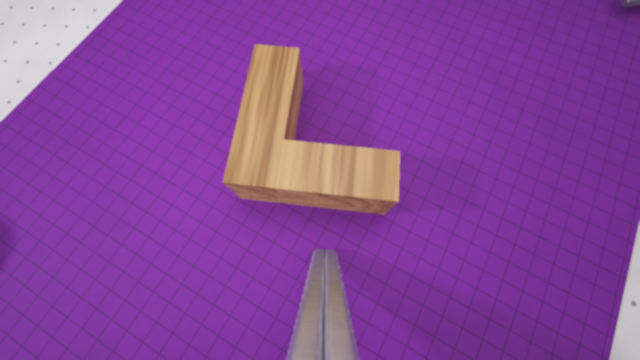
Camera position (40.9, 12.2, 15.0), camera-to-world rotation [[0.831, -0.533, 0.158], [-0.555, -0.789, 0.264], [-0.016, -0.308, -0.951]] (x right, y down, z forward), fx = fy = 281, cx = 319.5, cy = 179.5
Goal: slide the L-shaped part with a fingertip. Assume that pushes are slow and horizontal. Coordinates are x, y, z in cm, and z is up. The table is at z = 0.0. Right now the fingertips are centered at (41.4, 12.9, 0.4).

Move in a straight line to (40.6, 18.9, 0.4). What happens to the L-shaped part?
It slides, and turns clockwise by about 15° (seen from above).

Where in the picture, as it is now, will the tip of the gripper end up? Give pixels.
(252, 168)

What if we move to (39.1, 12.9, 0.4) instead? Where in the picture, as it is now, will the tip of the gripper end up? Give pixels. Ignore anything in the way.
(285, 279)
